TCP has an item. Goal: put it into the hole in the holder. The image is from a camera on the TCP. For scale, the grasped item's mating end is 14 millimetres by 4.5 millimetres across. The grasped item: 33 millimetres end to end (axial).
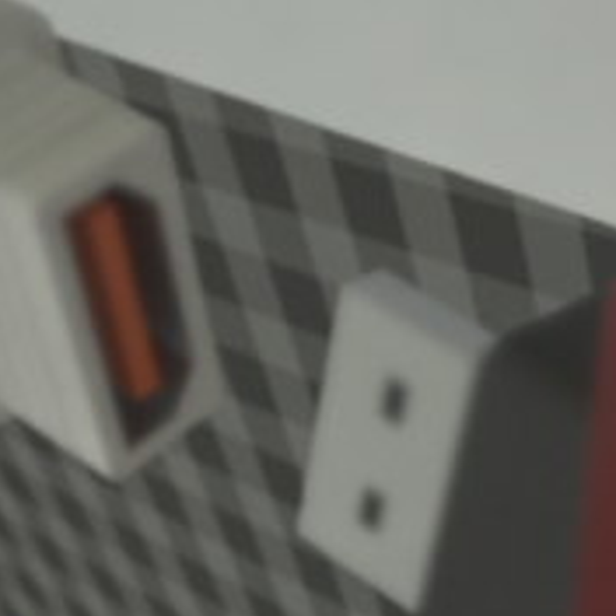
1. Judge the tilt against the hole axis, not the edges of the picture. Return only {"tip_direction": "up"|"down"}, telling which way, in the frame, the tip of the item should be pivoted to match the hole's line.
{"tip_direction": "down"}
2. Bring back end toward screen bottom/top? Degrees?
Toward screen top, 2°
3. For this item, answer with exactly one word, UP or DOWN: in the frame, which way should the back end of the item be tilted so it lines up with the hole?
UP
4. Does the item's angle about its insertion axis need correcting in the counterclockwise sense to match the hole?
Yes.
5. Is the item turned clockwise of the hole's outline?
Yes.
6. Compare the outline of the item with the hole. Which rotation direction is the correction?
Counterclockwise
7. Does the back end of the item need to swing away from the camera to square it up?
No
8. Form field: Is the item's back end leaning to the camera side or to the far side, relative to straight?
The back end leans 3° to the far side.
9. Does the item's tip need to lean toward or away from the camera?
It needs to lean away from the camera.
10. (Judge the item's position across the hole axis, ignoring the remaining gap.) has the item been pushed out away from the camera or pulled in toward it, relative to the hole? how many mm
pushed out away from the camera, 5.6 mm
